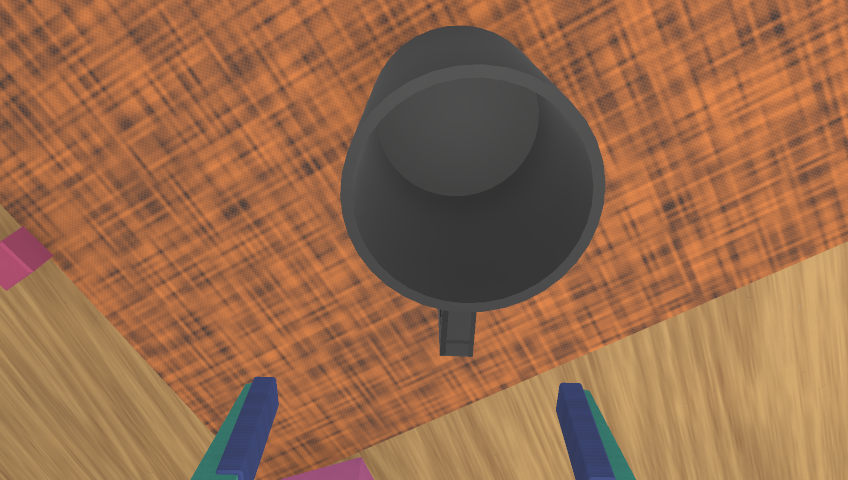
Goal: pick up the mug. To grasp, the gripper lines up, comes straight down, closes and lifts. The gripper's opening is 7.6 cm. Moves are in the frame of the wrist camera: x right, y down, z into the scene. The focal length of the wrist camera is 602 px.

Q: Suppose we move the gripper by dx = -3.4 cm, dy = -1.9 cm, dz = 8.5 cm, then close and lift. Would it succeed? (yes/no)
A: no
